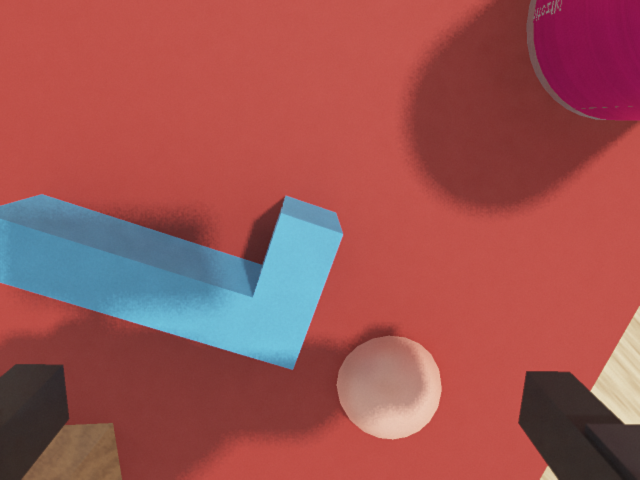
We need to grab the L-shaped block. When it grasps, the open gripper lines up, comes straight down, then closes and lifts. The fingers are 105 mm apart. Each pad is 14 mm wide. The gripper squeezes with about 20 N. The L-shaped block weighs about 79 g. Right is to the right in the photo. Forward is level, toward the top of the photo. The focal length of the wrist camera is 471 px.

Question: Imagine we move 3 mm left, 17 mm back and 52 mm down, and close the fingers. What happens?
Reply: It slips out as the fingers close.
